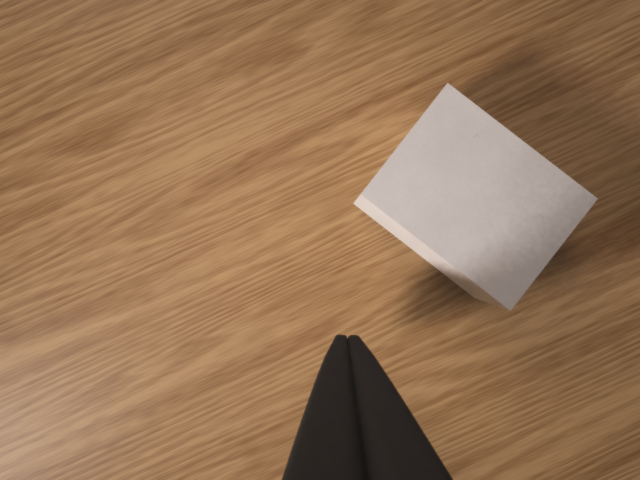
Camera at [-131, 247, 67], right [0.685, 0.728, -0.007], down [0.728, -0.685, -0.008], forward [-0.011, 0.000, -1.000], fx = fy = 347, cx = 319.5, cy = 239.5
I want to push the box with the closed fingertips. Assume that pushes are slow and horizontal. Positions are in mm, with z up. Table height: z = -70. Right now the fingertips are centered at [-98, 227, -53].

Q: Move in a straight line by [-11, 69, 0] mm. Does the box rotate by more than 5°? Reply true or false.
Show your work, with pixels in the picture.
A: The push goes from [346, 354] to [471, 194].
In the picture, it goes mostly up.
The center of mass is at [462, 201]. Projected to the push's height, it's at [467, 199].
The push's line passes through the center of mass.
Pushing up, through the center of mass, slides it with almost no turn.
Answer: false
